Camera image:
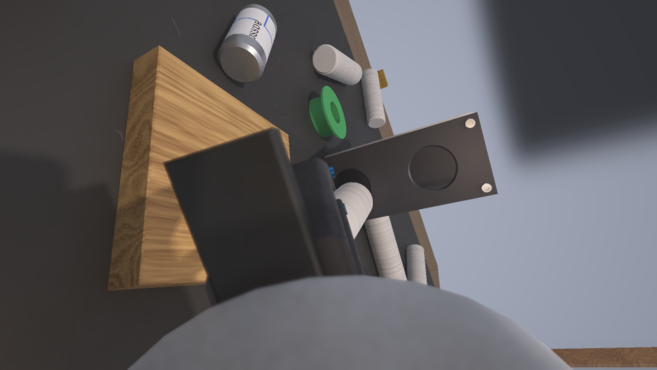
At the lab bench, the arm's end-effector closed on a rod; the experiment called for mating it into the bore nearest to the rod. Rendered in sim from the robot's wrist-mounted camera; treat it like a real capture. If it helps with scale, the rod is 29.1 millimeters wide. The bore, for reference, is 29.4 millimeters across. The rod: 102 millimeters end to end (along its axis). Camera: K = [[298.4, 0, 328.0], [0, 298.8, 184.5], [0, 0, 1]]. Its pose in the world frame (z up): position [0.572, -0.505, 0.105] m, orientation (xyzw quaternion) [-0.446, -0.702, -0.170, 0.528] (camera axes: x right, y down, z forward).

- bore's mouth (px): [350, 189]
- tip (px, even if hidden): [353, 200]
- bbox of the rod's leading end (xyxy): [337, 184, 370, 216]
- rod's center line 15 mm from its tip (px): [348, 206]
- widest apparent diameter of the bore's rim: 40 px
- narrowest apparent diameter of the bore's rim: 37 px
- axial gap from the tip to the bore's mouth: 1.0 mm
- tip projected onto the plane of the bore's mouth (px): [354, 200]
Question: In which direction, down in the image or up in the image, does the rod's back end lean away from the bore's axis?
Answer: down
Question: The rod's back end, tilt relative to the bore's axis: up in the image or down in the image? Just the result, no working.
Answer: down
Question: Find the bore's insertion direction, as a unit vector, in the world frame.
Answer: [-0.70, 0.72, 0.00]
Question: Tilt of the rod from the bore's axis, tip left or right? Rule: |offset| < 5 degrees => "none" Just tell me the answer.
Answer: none
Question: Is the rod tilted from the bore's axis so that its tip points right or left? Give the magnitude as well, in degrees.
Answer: 2 degrees left
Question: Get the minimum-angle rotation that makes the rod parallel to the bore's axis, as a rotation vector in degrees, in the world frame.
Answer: [1, 1, -4]
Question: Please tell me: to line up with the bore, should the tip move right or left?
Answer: left
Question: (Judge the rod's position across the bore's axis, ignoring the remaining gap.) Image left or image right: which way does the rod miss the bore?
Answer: Image right
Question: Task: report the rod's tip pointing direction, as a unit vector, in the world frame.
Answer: [-0.74, 0.67, -0.03]
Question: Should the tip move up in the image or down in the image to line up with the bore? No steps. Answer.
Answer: up
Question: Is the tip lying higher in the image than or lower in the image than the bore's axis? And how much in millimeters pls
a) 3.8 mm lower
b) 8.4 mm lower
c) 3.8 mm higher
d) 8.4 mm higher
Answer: b
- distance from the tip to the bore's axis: 9.0 mm
